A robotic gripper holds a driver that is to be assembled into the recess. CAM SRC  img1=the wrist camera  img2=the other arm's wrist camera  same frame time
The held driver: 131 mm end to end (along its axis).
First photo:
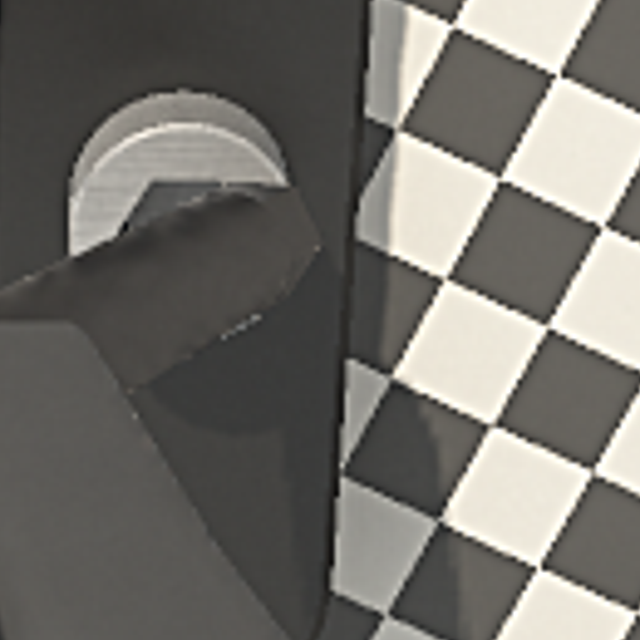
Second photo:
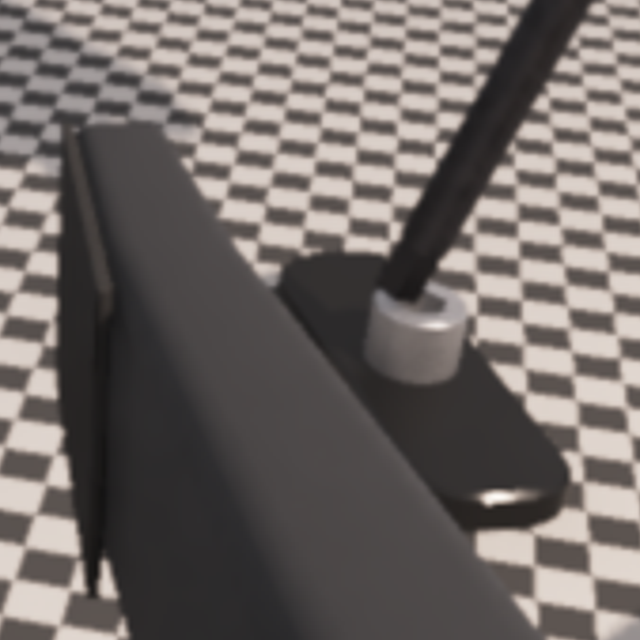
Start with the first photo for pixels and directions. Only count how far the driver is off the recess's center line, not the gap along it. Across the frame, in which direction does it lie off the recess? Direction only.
right
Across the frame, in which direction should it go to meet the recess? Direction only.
left
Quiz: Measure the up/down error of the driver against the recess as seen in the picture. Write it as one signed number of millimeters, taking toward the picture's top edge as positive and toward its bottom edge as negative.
+1 mm
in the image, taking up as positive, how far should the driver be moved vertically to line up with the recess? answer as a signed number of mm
-1 mm
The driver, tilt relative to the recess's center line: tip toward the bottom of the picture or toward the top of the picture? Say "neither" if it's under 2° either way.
down
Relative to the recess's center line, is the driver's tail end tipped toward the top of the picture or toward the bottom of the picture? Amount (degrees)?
up, 5°
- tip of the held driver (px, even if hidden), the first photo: (262, 237)
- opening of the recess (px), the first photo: (182, 236)
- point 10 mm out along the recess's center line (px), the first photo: (186, 270)
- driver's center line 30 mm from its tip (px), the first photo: (141, 302)
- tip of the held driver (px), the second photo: (396, 291)
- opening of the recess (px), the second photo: (421, 301)
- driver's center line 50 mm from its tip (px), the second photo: (539, 39)
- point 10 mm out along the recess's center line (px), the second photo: (430, 251)
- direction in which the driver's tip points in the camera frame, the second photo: [-0.33, 0.80, 0.50]
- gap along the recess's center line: 3 mm
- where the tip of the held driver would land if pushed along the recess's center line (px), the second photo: (393, 306)
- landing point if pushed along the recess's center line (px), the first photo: (260, 228)
